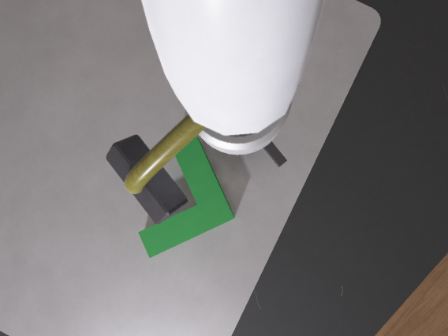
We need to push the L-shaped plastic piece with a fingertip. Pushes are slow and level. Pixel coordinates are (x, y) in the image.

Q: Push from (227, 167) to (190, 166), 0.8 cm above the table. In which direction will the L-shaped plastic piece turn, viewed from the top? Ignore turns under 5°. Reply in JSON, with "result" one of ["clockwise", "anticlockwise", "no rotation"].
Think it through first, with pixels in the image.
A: In the image, it goes mostly left.
The center of mass is at (192, 202).
The push's line passes above the center of mass.
Pushing left, above the center of mass, turns it counterclockwise.
Answer: {"result": "anticlockwise"}
